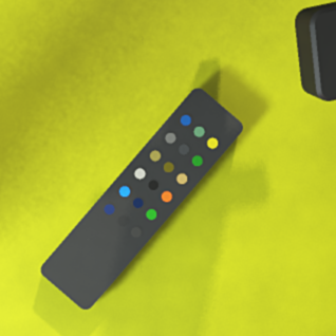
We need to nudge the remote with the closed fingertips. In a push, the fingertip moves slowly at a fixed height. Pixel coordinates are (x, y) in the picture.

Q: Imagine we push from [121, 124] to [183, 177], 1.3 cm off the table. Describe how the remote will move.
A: It slides, and turns clockwise by about 25° (seen from above).
